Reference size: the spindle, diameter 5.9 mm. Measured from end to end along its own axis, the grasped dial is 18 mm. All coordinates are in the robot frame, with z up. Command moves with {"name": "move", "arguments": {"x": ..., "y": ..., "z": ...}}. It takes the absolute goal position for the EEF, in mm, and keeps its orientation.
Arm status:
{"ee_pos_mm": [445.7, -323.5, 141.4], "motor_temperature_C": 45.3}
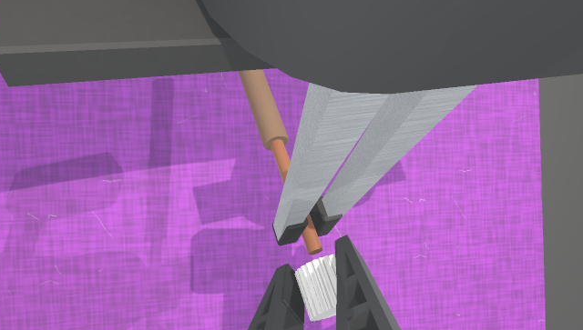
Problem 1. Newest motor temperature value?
45.3 C
